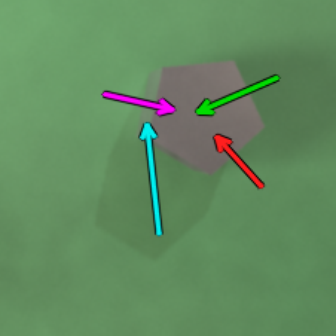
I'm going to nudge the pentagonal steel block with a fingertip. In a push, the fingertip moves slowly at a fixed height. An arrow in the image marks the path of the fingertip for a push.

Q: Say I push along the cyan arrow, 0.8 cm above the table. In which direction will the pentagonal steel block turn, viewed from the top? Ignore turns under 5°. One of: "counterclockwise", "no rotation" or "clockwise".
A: clockwise
